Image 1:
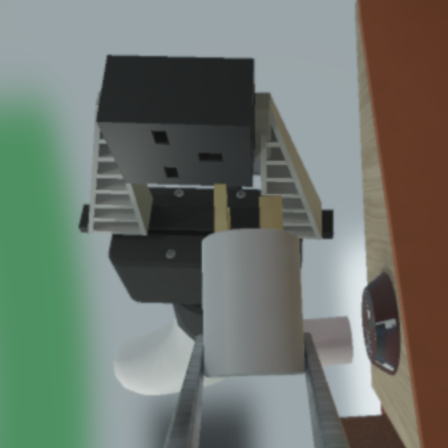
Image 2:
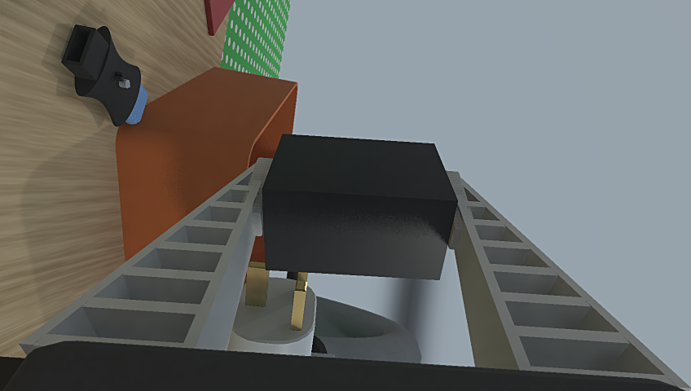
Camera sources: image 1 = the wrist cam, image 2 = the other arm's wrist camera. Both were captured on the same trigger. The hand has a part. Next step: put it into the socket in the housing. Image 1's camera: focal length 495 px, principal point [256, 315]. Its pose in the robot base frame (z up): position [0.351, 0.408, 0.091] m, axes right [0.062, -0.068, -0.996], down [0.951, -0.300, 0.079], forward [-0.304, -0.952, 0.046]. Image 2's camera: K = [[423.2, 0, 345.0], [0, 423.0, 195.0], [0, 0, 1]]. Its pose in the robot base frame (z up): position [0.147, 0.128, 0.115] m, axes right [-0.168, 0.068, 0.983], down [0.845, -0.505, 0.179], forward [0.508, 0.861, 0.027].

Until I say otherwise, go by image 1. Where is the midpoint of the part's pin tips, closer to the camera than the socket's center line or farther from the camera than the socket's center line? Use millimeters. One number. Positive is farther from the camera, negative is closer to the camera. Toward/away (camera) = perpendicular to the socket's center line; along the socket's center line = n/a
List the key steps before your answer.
Leading end at [249, 197], socket at [191, 157]
Gap along the axis ≈ 20.0 mm
Pushed straight in, it lands at [251, 149]
Its miss has a component of 13.6 px closer to the camera
Scale that way ≈ 1.61 px/mm
Offset = 13.6 / 1.61 = 8.4 mm
So: -8.4
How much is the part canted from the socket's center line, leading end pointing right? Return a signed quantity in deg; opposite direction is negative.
-5
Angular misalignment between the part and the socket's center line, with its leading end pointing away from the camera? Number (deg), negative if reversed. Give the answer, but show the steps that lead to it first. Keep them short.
If it were straight, the part would be seen about 59° from end-on
It's seen about 69° from end-on
Its rear end leans 69 - 59 = 10° farther from the camera, so its leading end points closer to the camera
So: -10
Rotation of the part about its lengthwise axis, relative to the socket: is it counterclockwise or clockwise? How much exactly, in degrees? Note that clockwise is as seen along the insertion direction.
1° clockwise
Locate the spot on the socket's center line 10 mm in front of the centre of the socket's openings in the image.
[189, 179]
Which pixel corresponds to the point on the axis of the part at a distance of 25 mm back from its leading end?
[251, 265]
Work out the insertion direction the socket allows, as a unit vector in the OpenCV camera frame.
[0.04, -0.95, 0.30]
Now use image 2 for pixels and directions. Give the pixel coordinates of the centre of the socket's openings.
[342, 236]
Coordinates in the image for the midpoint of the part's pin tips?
[278, 266]
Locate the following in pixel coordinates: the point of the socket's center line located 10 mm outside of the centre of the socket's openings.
[340, 258]
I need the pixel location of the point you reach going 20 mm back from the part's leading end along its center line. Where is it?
[274, 309]
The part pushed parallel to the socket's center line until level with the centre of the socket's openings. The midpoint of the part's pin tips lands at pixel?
[277, 223]
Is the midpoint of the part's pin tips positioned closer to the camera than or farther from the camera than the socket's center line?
Farther
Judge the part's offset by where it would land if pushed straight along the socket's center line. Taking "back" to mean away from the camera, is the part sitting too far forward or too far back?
too far back
